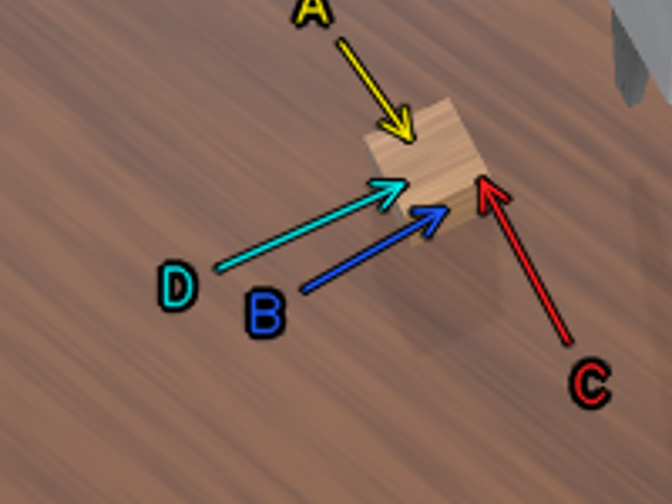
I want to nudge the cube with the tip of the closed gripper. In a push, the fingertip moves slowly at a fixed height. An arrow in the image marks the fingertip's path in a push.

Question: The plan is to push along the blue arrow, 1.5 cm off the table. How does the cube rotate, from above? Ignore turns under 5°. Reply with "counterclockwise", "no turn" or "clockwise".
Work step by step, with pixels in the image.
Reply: The push goes from (304, 289) to (443, 209).
In the image, it goes mostly right.
The center of mass is at (429, 173).
The push's line passes below the center of mass.
Pushing right, below the center of mass, turns it counterclockwise.
Answer: counterclockwise
